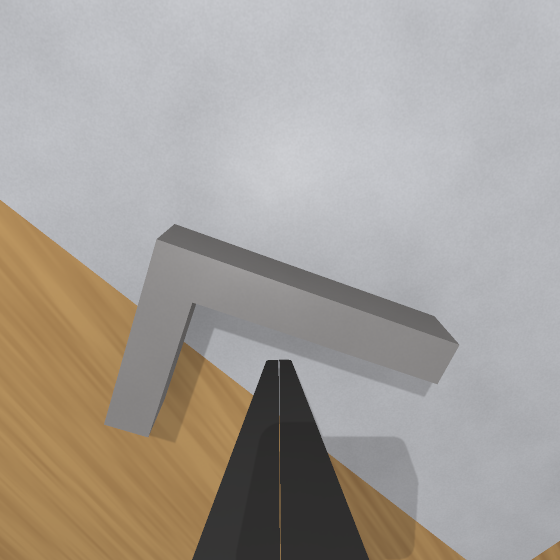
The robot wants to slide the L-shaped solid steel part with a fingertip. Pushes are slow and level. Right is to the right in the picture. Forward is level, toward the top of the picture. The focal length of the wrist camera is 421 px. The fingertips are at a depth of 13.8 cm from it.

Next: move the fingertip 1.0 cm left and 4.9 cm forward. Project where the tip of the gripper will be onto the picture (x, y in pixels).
(242, 219)

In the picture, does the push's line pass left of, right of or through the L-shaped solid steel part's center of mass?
Right of it

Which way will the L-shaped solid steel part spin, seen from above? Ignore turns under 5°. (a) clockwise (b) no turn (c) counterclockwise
c
